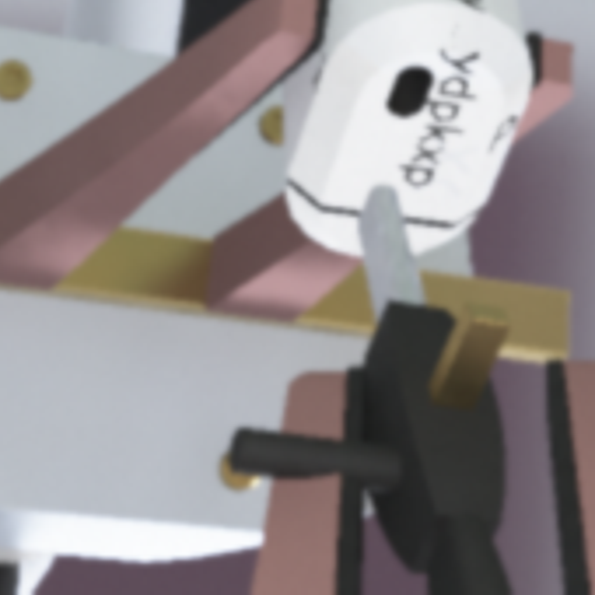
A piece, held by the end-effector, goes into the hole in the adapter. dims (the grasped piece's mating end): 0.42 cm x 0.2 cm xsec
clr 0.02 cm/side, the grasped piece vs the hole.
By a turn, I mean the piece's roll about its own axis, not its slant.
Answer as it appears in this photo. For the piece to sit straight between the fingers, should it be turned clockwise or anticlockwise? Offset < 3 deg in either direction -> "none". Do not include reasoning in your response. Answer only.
Anticlockwise
